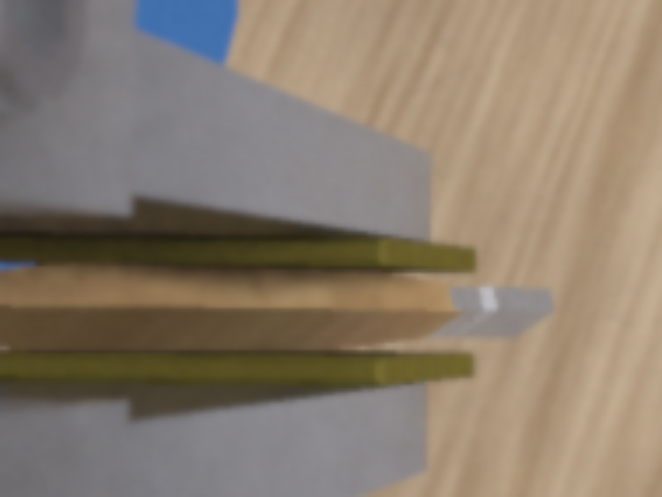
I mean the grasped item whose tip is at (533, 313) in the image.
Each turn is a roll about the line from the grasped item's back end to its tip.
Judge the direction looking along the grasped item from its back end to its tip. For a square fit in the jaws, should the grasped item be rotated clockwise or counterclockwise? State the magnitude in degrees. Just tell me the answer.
Clockwise, 22°
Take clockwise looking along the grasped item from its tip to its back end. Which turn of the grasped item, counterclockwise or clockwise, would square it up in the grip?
Counterclockwise
